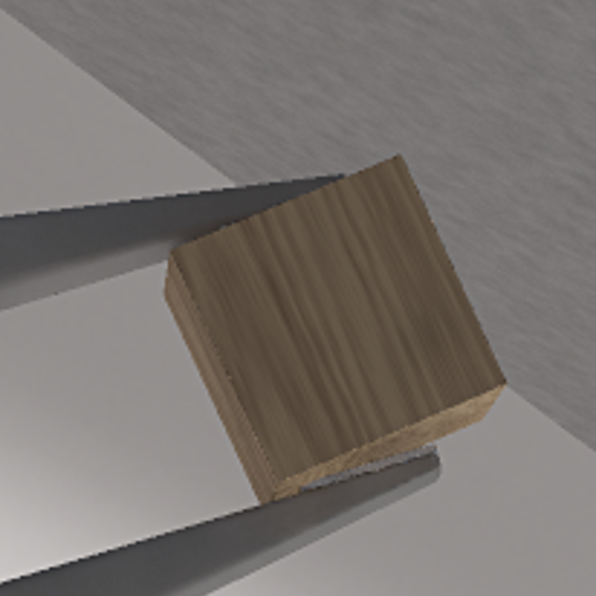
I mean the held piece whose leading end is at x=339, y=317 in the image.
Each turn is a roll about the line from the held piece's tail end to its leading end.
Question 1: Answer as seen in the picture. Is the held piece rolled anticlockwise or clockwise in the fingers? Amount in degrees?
9° anticlockwise
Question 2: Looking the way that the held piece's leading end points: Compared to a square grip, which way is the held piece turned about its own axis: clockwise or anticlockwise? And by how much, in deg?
9° clockwise
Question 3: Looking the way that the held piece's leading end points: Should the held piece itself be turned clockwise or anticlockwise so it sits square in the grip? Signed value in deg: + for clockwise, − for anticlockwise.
-9
